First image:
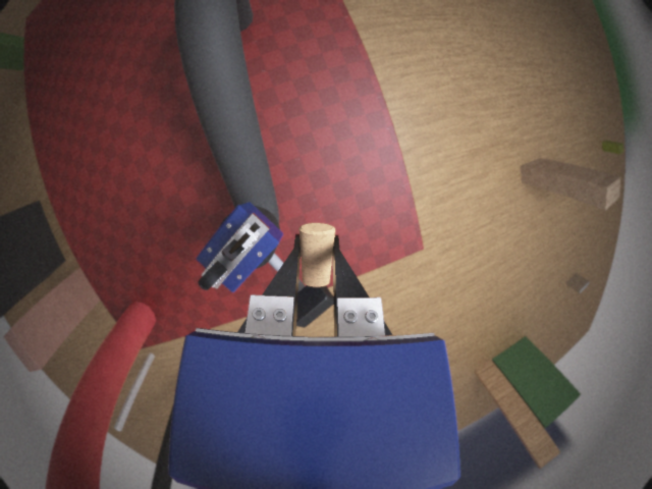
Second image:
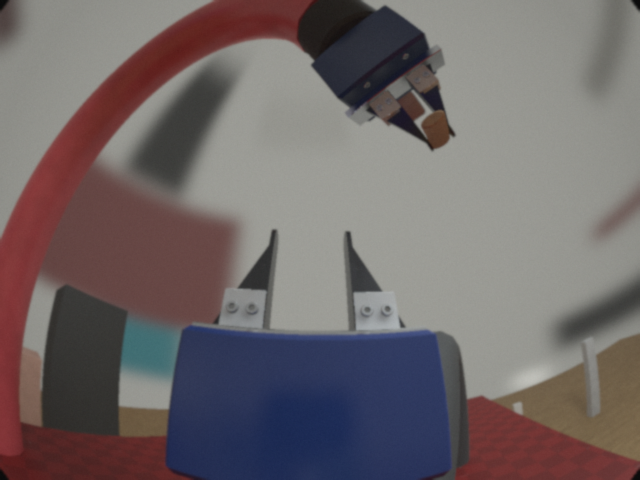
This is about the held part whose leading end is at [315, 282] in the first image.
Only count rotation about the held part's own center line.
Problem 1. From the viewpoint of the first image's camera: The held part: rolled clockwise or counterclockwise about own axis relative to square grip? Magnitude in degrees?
0°

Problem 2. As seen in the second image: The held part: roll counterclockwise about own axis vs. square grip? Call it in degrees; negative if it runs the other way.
0
